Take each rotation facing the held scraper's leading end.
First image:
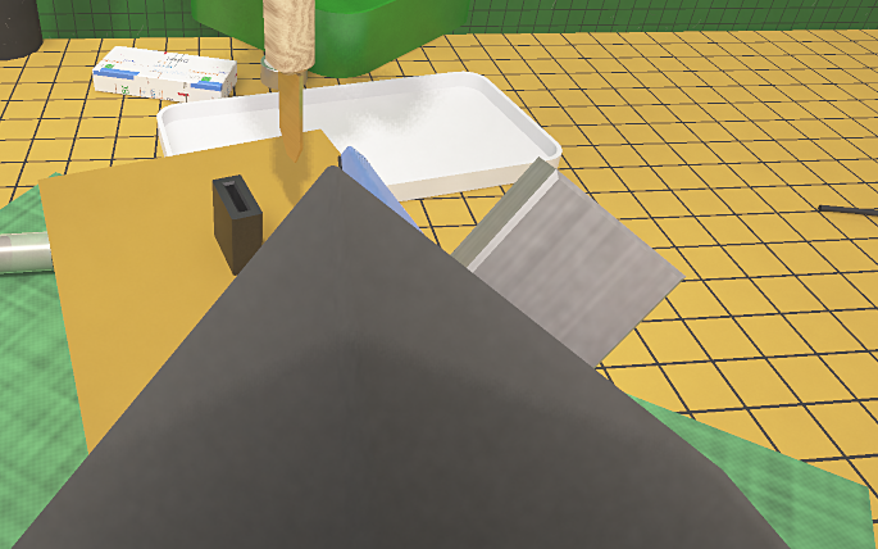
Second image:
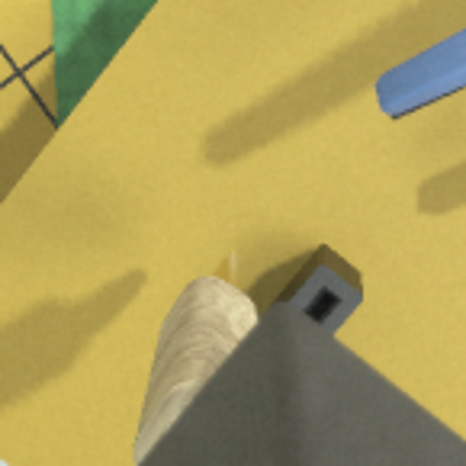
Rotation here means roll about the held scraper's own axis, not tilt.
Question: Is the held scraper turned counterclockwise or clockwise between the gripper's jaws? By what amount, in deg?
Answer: clockwise, 6°
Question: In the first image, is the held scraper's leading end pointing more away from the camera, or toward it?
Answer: away
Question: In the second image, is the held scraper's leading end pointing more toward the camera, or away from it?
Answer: away
